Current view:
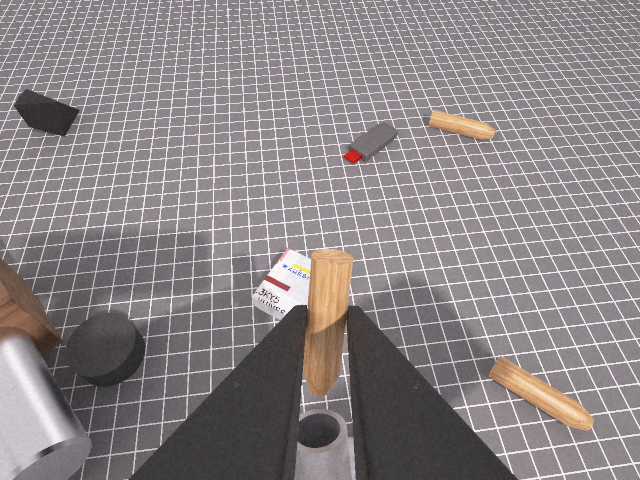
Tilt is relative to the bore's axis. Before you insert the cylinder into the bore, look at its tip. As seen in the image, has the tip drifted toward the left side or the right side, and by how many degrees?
The left side, 10 degrees
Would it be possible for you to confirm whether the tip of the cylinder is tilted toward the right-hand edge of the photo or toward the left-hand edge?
It is tilted toward the left-hand edge.
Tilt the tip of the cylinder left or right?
Right
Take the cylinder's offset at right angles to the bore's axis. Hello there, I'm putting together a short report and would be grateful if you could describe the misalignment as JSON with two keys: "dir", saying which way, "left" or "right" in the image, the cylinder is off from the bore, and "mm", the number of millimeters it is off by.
{"dir": "right", "mm": 2}
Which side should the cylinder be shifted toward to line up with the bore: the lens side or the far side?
the lens side
